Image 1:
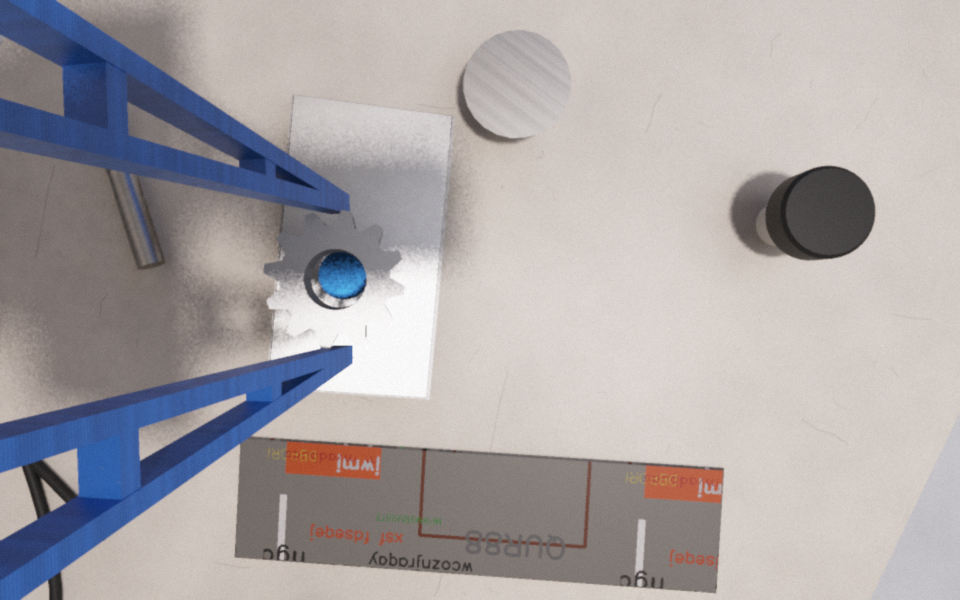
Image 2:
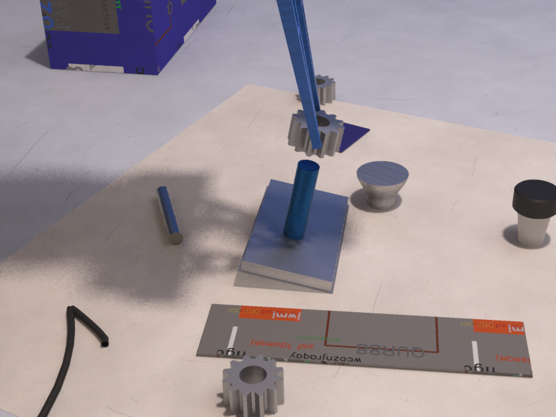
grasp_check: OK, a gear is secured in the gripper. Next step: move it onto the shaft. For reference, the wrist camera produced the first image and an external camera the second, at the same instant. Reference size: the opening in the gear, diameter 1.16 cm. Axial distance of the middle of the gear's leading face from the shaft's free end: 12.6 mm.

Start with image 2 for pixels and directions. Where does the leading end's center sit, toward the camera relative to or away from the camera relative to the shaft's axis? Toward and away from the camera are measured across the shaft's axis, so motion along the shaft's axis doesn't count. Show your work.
Leading end at (313, 144), shaft at (308, 165)
Gap along the axis ≈ 12.6 mm
Pushed straight on, it lands at (308, 166)
Its miss has a component of 1.0 px toward the camera
Scale that way ≈ 0.97 px/mm
Offset = 1.0 / 0.97 = 1.0 mm
=> Toward

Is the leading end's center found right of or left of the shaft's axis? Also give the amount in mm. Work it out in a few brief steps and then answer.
Leading end at (313, 144), shaft at (308, 165)
Gap along the axis ≈ 12.6 mm
Pushed straight on, it lands at (308, 166)
Its miss has a component of 0.1 px left
Scale that way ≈ 1.98 px/mm
Offset = 0.1 / 1.98 = 0.1 mm
=> Left, 0.1 mm

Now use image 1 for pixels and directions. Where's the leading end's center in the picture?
(339, 279)

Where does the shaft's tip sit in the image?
(344, 274)

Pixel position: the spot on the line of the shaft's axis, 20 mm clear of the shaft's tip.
(338, 274)

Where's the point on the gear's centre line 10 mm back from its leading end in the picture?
(336, 279)

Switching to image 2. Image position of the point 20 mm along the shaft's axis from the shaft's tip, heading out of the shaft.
(316, 130)

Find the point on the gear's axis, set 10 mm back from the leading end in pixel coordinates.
(317, 126)

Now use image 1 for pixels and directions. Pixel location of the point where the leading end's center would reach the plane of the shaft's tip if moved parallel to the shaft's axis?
(343, 279)

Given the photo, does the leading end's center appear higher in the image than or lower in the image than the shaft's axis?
Lower

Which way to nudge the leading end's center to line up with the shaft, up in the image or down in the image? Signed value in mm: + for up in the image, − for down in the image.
1.1

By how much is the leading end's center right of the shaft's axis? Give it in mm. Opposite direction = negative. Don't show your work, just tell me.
-0.1
